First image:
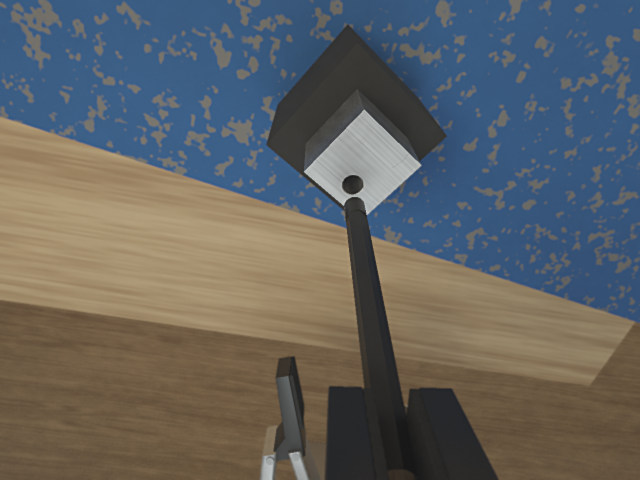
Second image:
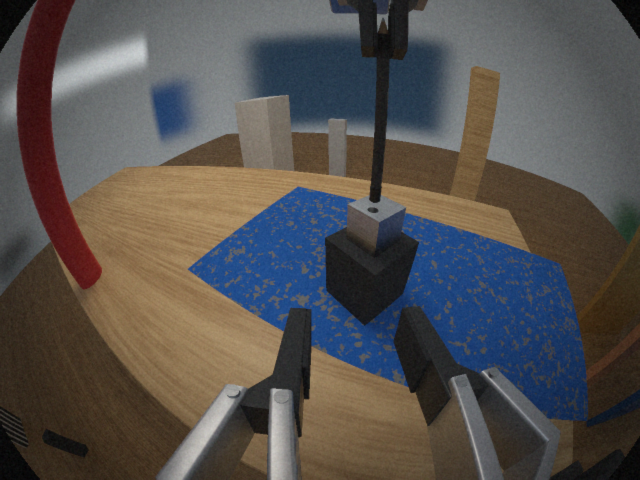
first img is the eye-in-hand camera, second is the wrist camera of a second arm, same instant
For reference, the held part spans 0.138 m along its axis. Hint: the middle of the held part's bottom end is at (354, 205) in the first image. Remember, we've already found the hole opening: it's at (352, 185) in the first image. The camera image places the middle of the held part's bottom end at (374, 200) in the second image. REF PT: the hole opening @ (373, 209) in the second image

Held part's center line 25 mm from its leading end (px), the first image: (358, 233)
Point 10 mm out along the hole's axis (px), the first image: (354, 194)
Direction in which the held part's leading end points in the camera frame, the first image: [-0.01, -0.51, 0.86]
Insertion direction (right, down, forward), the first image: [-0.01, -0.51, 0.86]
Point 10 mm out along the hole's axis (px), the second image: (374, 199)
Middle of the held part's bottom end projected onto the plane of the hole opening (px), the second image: (373, 212)
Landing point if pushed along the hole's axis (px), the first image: (352, 194)

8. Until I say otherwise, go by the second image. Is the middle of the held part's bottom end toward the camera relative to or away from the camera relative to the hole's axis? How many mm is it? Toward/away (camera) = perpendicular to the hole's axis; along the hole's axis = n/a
4.6 mm toward

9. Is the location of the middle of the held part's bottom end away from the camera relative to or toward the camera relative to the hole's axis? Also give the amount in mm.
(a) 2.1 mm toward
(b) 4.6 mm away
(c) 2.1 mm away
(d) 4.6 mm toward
d
